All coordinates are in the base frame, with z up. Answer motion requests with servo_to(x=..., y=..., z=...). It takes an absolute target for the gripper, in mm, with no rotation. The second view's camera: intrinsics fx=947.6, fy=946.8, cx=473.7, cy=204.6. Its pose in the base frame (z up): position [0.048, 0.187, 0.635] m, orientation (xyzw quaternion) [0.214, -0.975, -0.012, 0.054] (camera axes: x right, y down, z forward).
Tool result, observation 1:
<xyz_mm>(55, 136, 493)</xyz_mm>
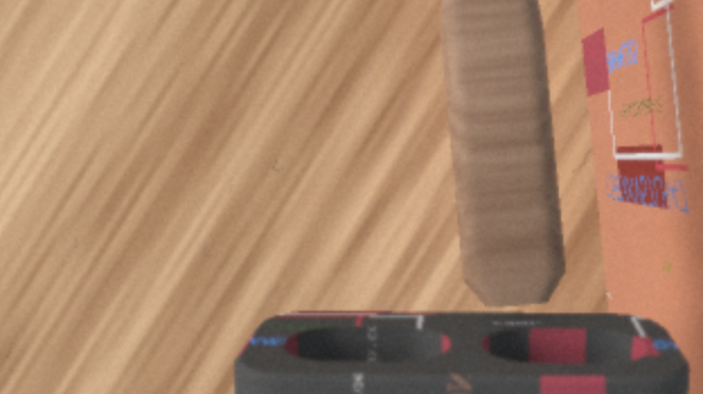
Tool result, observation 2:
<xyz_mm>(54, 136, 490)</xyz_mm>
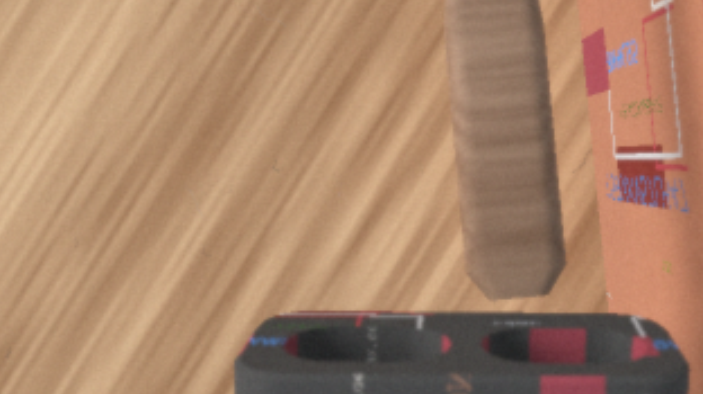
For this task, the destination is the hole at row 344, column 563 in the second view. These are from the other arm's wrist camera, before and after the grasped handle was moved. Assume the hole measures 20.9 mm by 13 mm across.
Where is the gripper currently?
(54, 136, 490)

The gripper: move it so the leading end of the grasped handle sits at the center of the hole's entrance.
servo_to(x=49, y=138, z=504)

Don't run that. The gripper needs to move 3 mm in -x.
servo_to(x=51, y=136, z=490)

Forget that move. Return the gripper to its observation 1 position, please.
servo_to(x=55, y=136, z=493)
